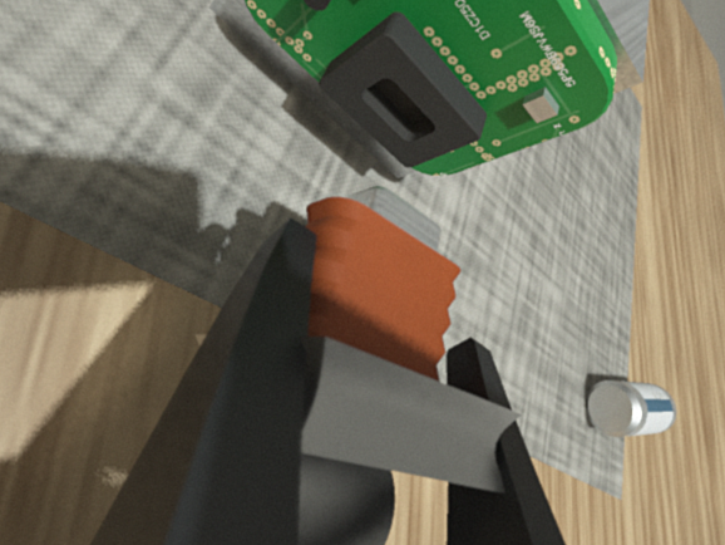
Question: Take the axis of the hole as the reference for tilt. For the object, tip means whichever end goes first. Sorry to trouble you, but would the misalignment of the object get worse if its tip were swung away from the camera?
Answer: No
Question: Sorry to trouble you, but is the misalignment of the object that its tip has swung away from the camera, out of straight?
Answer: No
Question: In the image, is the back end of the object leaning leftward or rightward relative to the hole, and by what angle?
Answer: Rightward, 5°
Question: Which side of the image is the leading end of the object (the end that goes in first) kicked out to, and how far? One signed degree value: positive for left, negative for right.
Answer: 5°
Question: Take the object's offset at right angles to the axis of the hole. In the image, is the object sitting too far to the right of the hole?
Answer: Yes
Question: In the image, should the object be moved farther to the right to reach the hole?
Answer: No
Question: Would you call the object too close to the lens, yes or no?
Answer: Yes
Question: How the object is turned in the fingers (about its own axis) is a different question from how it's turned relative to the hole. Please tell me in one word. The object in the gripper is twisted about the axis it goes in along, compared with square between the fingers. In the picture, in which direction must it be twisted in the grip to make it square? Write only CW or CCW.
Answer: CCW
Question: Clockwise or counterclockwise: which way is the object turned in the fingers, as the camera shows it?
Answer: clockwise
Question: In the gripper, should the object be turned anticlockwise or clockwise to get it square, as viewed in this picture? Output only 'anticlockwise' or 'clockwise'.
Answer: anticlockwise
